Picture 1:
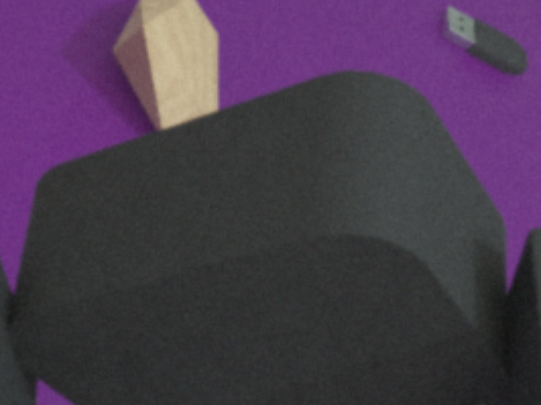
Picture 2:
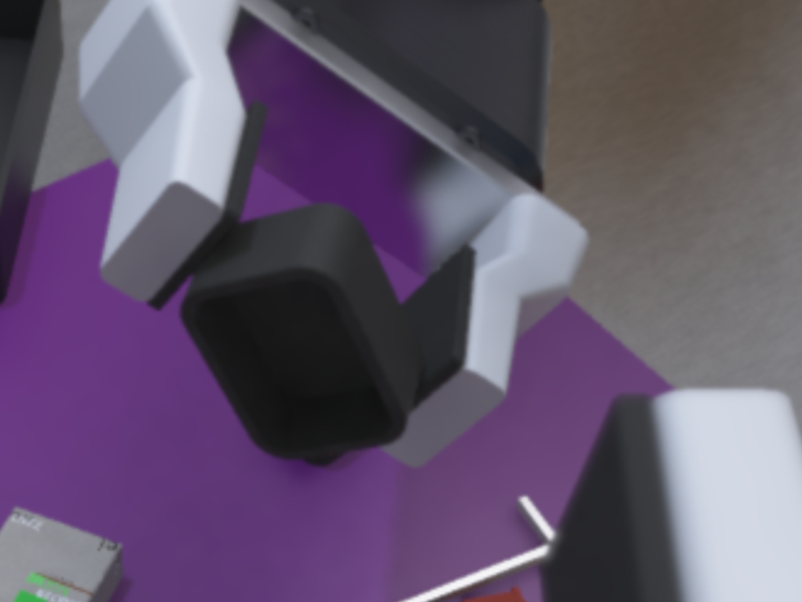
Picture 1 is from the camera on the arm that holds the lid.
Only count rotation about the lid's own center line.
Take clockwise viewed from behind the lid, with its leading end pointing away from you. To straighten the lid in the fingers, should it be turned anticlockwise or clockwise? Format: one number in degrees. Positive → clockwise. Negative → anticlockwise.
30.1

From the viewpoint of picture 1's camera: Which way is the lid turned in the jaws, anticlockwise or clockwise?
anticlockwise

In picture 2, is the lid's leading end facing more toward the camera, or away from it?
toward

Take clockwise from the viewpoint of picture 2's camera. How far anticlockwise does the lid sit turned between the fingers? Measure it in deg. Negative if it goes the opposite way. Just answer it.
-30.1

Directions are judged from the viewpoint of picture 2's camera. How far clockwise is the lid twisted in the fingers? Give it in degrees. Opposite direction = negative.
30.1
